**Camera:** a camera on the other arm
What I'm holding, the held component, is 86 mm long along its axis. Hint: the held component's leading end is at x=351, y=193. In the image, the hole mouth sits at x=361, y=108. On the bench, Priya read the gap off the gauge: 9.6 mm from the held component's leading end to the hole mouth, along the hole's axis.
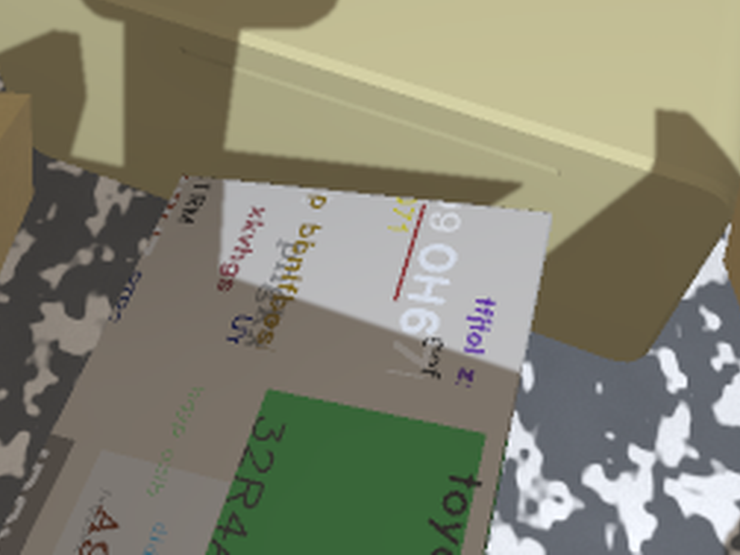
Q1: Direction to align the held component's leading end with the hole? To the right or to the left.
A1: left
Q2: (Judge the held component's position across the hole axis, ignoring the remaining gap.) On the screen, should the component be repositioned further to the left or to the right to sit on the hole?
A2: It should be repositioned further to the left.
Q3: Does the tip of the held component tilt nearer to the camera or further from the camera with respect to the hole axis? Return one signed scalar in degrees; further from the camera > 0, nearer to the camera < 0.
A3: 7
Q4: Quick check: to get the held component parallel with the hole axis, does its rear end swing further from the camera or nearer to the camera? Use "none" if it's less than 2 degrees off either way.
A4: further
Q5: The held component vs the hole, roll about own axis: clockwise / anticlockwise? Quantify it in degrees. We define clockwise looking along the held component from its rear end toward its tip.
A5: anticlockwise, 21 degrees
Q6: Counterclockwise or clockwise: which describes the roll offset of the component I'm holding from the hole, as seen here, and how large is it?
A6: Counterclockwise, 21°.
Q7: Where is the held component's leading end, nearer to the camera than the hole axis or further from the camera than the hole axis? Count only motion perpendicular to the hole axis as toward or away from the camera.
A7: further
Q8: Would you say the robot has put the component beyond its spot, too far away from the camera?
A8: Yes
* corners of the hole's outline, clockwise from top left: x=187, y=50, x=553, y=167, x=551, y=172, x=188, y=55
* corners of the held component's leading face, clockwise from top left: x=191, y=175, x=540, y=210, x=541, y=214, x=193, y=179
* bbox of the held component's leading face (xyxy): [191, 175, 541, 214]
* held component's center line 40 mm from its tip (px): x=237, y=505
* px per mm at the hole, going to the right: 7.4
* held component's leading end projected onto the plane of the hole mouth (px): x=373, y=132
